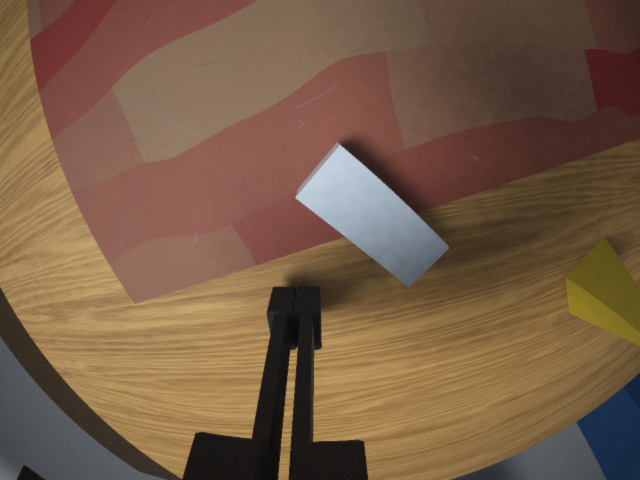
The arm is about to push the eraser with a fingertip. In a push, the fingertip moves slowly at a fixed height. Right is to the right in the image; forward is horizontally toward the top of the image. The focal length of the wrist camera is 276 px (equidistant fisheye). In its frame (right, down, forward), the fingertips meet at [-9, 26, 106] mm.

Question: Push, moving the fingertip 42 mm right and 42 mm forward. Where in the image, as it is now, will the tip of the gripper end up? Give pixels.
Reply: [418, 203]

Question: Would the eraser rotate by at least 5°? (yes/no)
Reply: yes

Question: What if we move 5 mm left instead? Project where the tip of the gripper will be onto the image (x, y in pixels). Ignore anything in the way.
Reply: [286, 305]
